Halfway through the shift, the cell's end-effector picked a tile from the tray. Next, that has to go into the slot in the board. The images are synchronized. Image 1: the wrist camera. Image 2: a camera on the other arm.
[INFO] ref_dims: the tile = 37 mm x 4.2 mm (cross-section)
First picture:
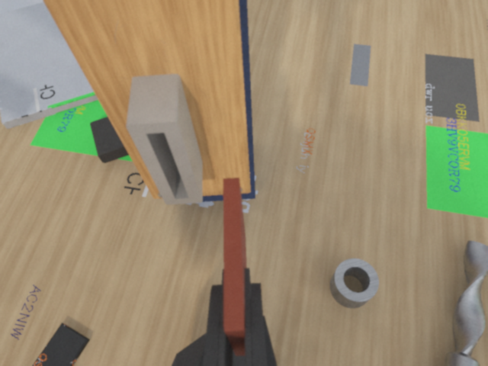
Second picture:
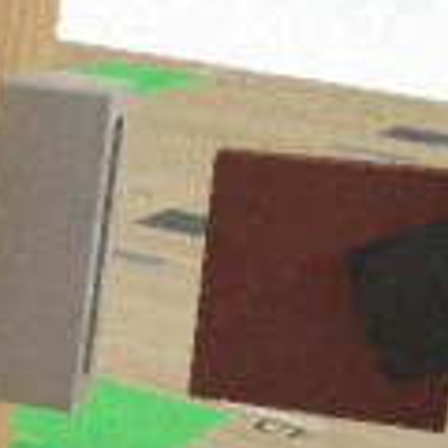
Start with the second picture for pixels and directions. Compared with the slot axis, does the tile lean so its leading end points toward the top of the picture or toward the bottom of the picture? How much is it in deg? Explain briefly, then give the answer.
Leading end at (203, 274)
20 mm back along its center line: (342, 291)
If it were straight, that would be at (341, 296)
The difference has a component of 5.6 px toward the top of the picture
At about 7.05 px/mm, that's 5.6 / 7.05 = 0.8 mm
Its tail end leans asin(0.8 / 20) = 2° that way, so its leading end points toward the bottom of the picture
Answer: 2° down

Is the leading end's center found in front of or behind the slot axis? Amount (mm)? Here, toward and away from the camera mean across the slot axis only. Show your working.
The second picture: leading end at (203, 274), slot at (101, 250)
The first picture: leading end at (235, 210), slot at (170, 170)
Let g be the gap along the axis, d the offset away from the second picture's camera, and s the offset downward in the second picture
s ≈ 1.1 mm
In the second picture it looks 15.3 mm out along the axis: 0.98 g + 0.21 d = 15.3
In the first picture it looks 19.5 mm across the axis (right is positive): 1.0 d - 0.03 s = 19.5
Solving: g = 11.4 mm, d = 19.5 mm
Answer: 19.5 mm behind

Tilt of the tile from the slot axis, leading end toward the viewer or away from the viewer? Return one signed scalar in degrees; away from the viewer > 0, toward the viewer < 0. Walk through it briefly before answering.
If it were straight, the tile would be seen about 81° from end-on
It's seen about 80° from end-on
Its tail end leans 81 - 80 = 1° toward the viewer, so its leading end points away from the viewer
Answer: 1

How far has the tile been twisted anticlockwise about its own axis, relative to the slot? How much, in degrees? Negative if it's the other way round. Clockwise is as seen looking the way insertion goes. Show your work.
Across its leading end, its midline runs from (190, 392) to (217, 149)
Matched to the slot, that would run from (190, 392) to (217, 149)
So it's rolled about 0°
Answer: 0

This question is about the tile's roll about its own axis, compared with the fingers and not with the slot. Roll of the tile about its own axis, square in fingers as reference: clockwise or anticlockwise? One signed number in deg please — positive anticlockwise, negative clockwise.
0
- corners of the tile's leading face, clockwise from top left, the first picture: (223, 178), (239, 177), (245, 235), (233, 236)
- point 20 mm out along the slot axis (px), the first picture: (167, 234)
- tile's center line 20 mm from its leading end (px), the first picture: (237, 277)
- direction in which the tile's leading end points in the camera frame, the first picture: [-0.03, -0.85, 0.52]
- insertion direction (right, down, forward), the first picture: [-0.04, -0.88, 0.48]
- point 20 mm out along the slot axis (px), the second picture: (244, 273)
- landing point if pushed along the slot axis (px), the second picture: (127, 262)
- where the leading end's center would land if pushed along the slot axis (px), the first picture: (234, 176)
